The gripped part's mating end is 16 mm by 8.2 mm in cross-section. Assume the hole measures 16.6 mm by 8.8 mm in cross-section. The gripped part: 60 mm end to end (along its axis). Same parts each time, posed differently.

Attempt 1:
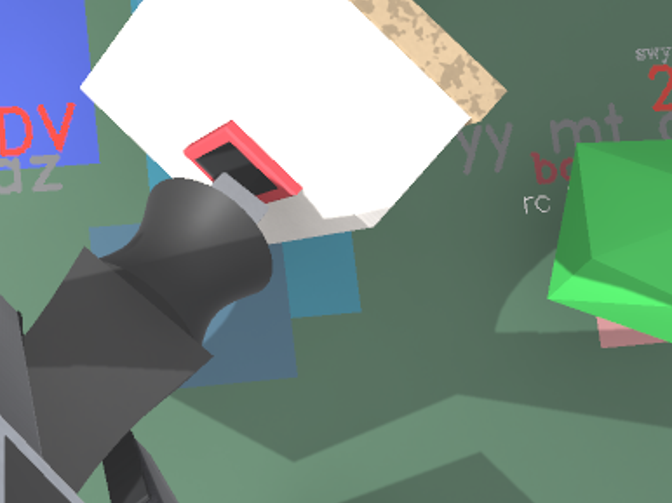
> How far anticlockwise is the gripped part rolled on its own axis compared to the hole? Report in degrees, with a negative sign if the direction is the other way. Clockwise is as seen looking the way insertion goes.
+13

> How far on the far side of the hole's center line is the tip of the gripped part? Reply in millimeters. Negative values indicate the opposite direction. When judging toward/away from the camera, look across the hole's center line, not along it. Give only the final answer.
+2.0

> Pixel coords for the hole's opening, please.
(233, 173)

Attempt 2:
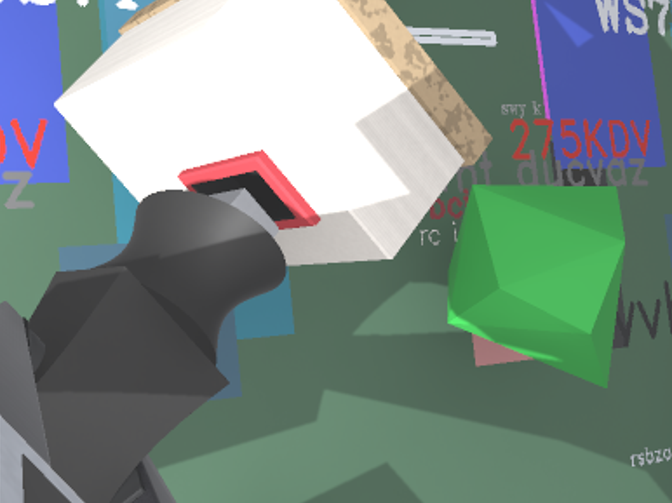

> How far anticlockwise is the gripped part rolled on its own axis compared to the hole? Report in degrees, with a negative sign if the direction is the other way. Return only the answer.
0

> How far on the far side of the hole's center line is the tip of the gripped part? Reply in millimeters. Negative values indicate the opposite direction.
0.0

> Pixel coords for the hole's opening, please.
(241, 200)

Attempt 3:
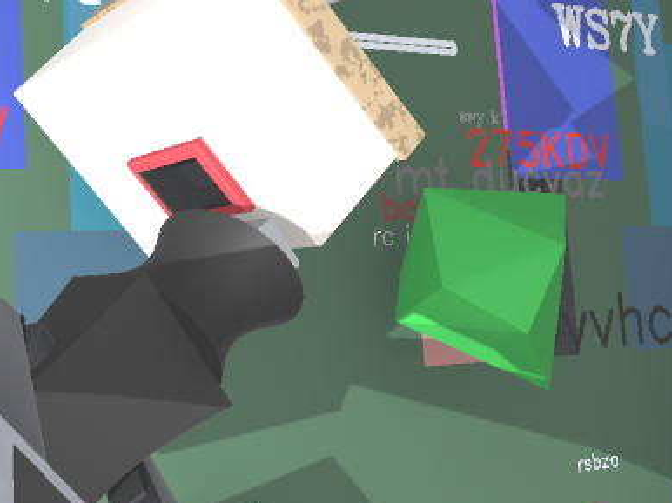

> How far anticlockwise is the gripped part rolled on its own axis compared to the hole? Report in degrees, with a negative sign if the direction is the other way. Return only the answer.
0

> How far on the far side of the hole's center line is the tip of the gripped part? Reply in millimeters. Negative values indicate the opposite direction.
-2.8

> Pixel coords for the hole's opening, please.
(183, 188)

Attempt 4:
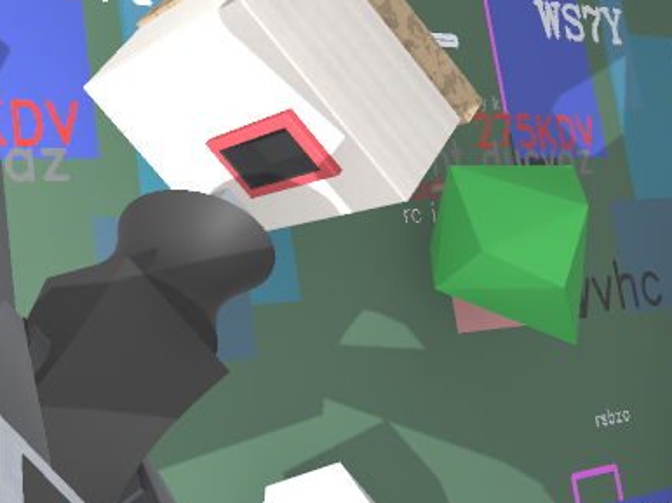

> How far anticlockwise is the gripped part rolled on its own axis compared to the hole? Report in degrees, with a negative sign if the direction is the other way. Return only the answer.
0

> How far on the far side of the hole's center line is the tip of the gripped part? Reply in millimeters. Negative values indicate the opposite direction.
-5.2

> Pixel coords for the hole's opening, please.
(267, 160)
